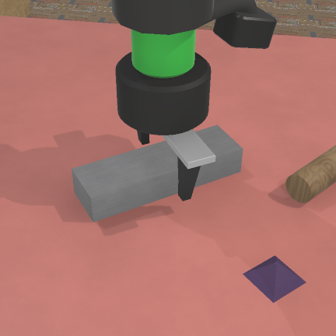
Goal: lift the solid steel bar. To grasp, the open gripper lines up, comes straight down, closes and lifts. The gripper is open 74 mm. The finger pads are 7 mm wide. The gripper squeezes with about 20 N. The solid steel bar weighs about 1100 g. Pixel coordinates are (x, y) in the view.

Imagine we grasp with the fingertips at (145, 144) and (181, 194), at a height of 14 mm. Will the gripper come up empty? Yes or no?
No
